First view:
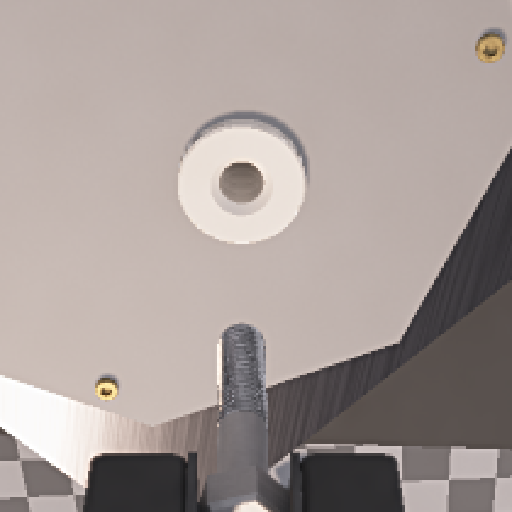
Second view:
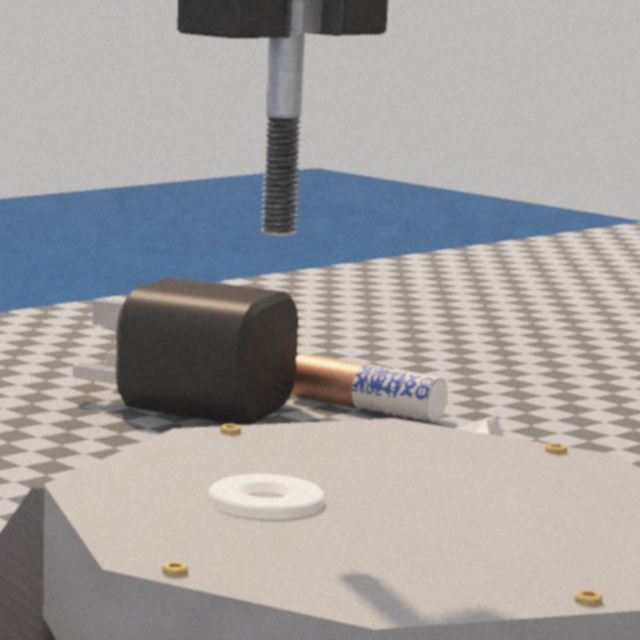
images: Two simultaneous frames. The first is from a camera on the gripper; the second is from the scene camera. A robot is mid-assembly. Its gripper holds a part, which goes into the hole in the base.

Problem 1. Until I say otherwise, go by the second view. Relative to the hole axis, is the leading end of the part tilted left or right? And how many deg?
0°

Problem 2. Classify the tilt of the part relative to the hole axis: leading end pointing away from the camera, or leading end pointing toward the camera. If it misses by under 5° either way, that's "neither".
neither

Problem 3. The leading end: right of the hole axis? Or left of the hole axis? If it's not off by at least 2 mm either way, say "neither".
neither

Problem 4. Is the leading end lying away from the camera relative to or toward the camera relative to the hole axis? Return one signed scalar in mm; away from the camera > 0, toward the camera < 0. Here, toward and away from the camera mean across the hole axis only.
-0.3
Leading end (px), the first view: (241, 342)
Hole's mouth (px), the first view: (241, 186)
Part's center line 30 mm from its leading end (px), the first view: (243, 488)
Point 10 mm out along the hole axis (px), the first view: (241, 217)
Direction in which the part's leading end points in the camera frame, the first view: [-0.01, -0.65, 0.76]
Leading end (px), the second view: (279, 232)
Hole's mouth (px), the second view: (266, 489)
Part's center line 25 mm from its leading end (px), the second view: (285, 78)
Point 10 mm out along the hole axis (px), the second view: (268, 433)
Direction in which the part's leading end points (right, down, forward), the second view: [-0.02, 0.96, 0.29]
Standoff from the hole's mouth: 44.6 mm
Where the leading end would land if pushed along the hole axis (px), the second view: (268, 490)
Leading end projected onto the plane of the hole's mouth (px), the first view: (241, 184)
